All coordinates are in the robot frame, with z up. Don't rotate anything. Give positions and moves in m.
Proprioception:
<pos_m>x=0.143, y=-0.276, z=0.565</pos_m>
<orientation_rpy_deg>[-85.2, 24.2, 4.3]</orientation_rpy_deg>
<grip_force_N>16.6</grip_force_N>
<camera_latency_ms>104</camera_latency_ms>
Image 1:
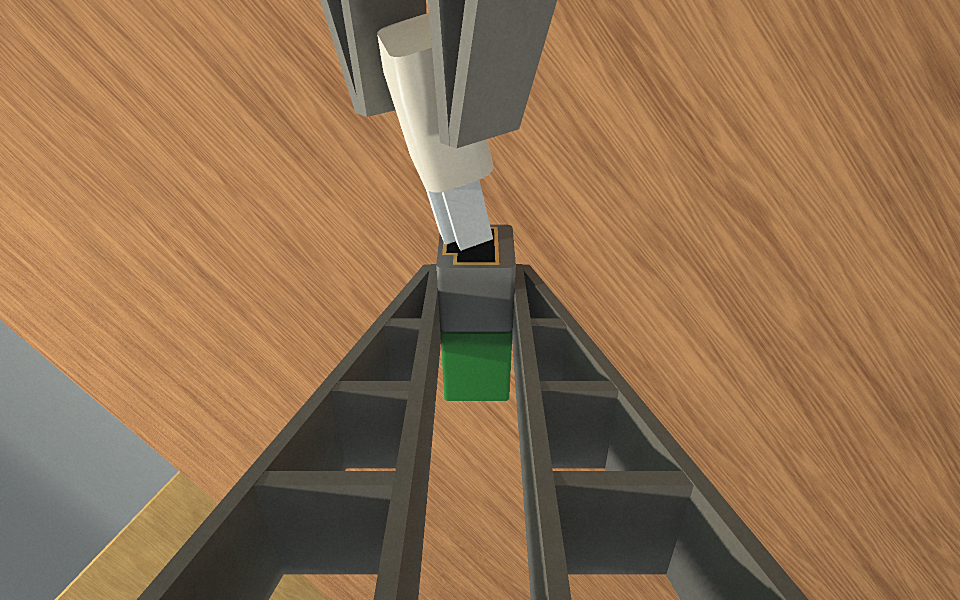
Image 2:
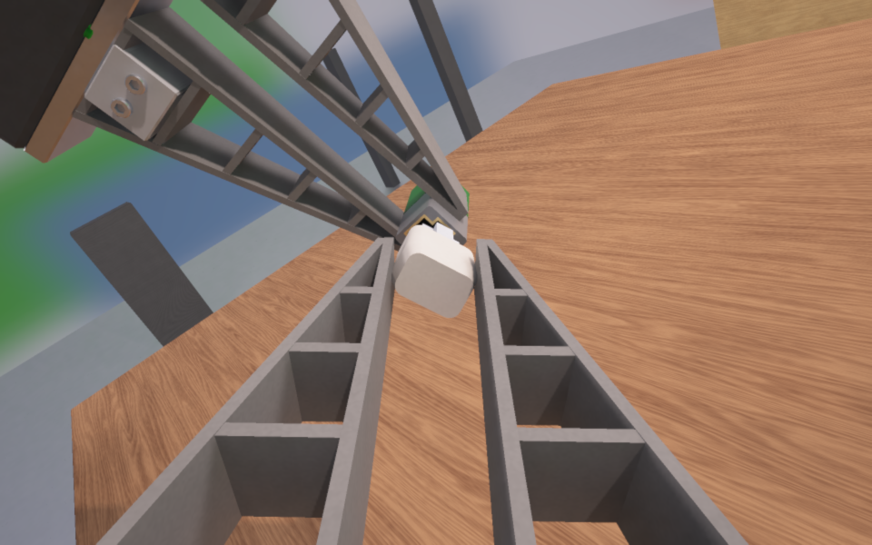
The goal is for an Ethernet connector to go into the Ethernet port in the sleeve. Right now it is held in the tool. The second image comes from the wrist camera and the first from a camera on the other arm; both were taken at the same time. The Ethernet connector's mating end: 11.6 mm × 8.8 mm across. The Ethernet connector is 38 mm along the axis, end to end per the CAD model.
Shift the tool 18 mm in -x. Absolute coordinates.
x=0.125, y=-0.276, z=0.565

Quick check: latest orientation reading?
[-85.2, 24.2, 4.3]
